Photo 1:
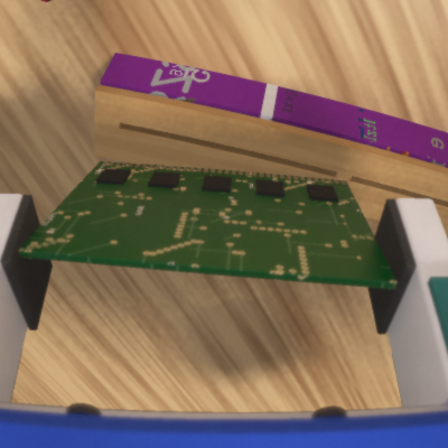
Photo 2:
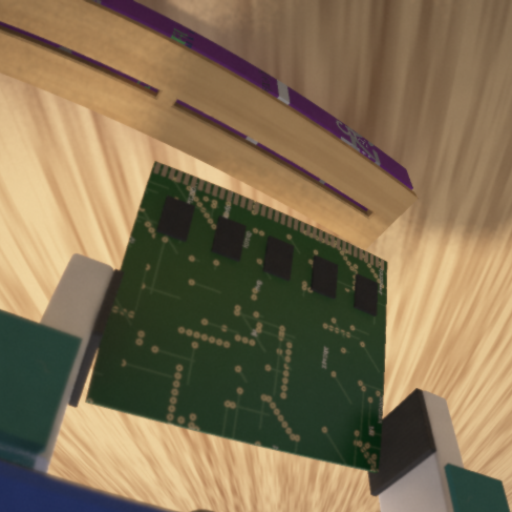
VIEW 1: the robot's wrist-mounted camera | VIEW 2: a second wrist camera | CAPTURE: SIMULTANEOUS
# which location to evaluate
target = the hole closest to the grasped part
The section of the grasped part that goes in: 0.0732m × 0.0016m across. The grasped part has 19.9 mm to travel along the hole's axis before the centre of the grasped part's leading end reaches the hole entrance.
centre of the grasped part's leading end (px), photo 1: x=222, y=172
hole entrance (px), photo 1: x=227, y=149
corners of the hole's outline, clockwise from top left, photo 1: x=121, y=124, x=333, y=172, x=332, y=177, x=121, y=129
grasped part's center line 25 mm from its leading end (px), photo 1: x=216, y=200
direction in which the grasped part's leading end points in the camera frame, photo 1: [0.08, -0.41, 0.91]
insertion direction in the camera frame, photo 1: [0.17, -0.71, 0.69]
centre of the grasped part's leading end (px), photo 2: x=280, y=213
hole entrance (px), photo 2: x=284, y=161
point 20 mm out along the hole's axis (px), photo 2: x=295, y=197
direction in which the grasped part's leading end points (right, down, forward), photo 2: [0.13, -0.93, 0.34]
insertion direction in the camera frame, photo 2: [-0.12, -0.79, 0.59]
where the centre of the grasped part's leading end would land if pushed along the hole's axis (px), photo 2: x=270, y=176
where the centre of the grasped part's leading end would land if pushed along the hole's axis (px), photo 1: x=231, y=134
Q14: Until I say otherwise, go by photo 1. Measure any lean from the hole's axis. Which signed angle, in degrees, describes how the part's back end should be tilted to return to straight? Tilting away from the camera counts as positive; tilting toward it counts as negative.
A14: +22°
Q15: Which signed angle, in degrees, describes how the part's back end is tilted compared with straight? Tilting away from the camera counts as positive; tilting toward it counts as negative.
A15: -22°
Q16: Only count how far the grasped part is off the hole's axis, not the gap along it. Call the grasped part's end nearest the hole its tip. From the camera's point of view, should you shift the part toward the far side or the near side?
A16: The far side
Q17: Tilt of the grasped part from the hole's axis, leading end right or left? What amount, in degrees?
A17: 1° left
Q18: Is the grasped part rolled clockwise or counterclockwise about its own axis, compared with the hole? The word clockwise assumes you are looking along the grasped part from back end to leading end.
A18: counterclockwise
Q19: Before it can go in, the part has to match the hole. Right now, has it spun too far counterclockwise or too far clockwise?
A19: counterclockwise
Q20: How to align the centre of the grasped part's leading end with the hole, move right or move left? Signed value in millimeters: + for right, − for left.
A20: -0.1
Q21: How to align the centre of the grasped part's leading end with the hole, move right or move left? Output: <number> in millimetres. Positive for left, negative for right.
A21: 0.1
